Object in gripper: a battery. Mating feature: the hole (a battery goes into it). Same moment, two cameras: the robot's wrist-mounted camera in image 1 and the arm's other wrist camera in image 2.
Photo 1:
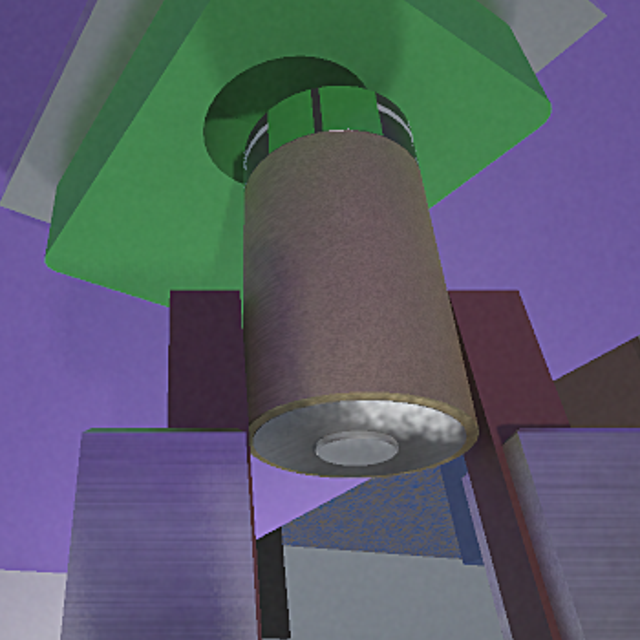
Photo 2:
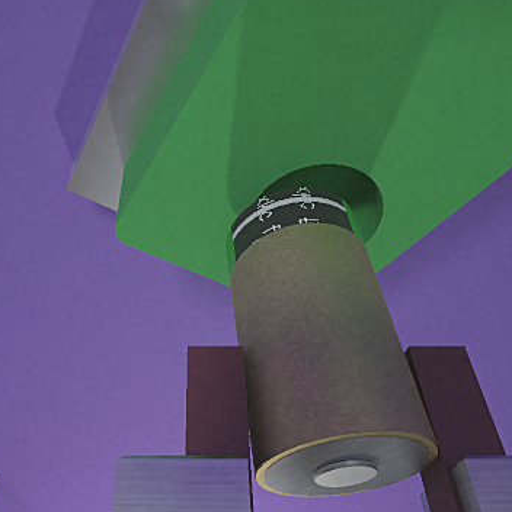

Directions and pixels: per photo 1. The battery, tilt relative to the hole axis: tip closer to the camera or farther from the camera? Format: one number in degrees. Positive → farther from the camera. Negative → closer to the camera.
+1
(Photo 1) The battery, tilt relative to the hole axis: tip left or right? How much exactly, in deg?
Right, 3°
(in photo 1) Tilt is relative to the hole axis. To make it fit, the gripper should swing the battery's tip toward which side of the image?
Left
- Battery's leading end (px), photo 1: x=325, y=153
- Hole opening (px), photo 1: x=286, y=130
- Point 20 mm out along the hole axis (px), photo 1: x=296, y=201
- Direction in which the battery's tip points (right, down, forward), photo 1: [0.06, -0.82, 0.57]
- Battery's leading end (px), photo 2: x=289, y=240
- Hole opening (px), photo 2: x=314, y=222
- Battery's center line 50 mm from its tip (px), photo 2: x=331, y=416
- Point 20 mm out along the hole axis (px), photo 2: x=325, y=278
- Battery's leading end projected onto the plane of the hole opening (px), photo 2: x=286, y=222
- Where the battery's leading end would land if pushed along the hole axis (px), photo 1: x=321, y=130
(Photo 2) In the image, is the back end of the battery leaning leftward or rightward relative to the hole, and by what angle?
Rightward, 3°
